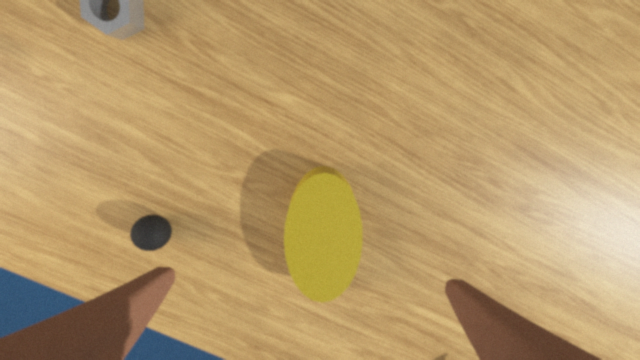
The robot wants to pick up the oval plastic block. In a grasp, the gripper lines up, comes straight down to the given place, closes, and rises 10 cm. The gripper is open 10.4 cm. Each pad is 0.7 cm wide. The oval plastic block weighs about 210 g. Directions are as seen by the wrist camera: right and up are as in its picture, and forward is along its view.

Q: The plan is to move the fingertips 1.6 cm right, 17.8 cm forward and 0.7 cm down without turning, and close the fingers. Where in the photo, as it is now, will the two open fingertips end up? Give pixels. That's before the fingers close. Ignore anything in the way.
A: (280, 223) and (384, 228)

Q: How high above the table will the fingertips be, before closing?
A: 0.9 cm

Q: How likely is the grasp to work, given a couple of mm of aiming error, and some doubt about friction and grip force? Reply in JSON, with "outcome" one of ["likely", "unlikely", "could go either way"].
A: {"outcome": "likely"}

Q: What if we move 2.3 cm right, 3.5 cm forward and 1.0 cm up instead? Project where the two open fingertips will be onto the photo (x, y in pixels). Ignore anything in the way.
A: (256, 231) and (460, 240)

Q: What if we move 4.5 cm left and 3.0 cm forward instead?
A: (111, 254) and (326, 263)

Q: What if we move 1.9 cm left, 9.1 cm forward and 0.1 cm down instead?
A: (212, 233) and (361, 239)

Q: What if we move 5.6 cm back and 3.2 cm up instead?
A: (26, 203) and (570, 227)
